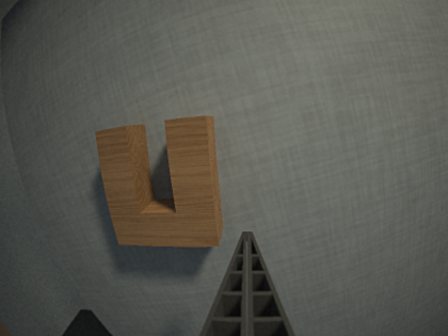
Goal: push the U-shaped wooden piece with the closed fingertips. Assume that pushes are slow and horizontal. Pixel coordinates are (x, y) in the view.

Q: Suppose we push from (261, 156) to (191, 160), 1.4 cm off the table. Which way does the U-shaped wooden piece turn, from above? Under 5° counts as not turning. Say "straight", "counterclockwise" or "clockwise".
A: counterclockwise
